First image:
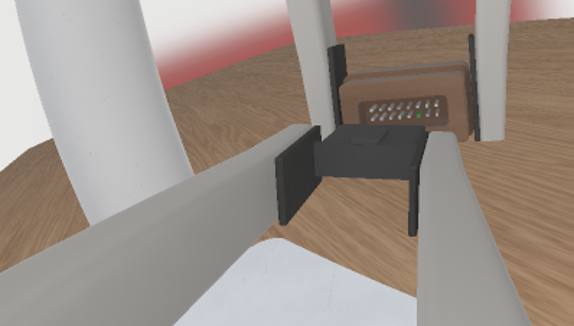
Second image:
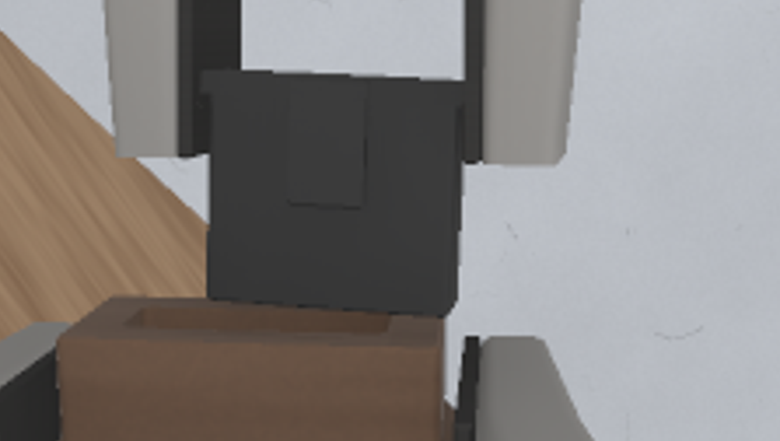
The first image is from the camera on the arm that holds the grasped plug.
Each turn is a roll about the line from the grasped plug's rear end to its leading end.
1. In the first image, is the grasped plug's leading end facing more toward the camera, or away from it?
away

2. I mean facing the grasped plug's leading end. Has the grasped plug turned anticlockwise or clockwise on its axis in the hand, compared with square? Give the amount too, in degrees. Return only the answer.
clockwise, 2°

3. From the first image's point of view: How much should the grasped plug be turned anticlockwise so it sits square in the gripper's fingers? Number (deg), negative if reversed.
-2
